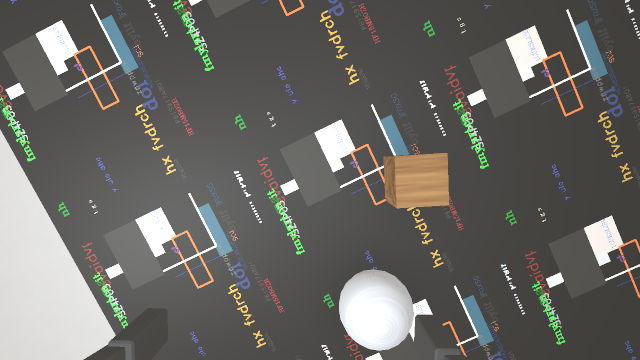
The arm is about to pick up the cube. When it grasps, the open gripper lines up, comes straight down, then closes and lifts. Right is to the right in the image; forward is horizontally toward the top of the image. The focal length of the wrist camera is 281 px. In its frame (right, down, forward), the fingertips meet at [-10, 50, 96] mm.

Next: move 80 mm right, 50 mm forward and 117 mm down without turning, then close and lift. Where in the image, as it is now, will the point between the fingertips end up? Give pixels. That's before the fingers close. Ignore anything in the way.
[417, 168]

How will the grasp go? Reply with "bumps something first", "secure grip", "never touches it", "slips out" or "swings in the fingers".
secure grip

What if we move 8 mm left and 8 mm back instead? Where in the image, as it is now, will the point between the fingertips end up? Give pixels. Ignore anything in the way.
[266, 350]

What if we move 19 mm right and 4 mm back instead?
[347, 337]

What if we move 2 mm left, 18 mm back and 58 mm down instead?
[299, 294]

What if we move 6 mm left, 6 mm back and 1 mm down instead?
[274, 340]
